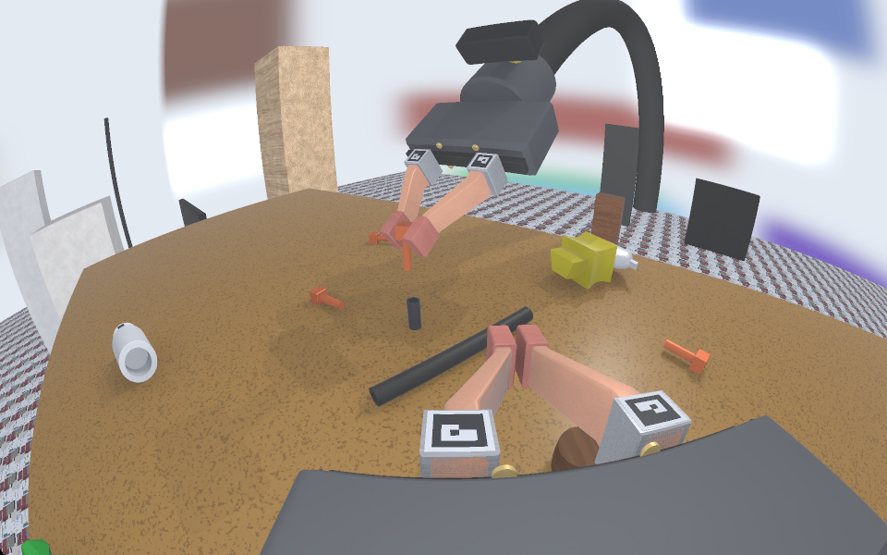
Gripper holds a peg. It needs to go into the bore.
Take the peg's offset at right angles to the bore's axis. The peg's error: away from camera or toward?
Away from the camera.
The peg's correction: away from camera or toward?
Toward the camera.
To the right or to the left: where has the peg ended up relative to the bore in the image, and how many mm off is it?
To the left, 2 mm
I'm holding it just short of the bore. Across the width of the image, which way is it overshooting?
To the left.
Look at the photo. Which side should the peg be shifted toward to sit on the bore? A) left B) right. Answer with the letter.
B
